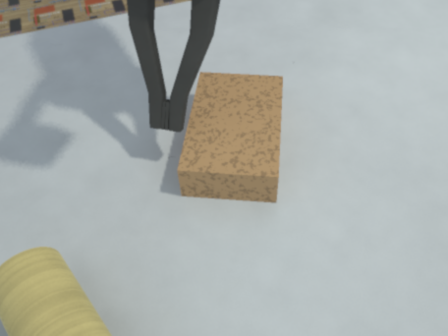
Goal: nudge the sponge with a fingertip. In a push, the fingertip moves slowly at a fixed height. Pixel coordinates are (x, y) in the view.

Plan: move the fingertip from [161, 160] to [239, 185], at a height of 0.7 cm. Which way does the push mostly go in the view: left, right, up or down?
right

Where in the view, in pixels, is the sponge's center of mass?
[235, 132]

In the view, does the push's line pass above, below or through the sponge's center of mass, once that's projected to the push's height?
Below it

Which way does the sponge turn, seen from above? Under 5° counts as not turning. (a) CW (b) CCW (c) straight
b
